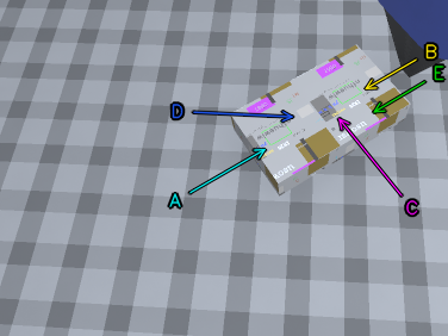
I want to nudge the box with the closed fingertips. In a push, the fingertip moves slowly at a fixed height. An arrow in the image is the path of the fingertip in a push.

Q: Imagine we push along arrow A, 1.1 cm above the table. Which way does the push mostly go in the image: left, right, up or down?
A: right

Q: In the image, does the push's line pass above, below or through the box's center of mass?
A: Through it

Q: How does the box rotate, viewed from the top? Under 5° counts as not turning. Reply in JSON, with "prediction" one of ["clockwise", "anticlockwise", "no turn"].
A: {"prediction": "no turn"}
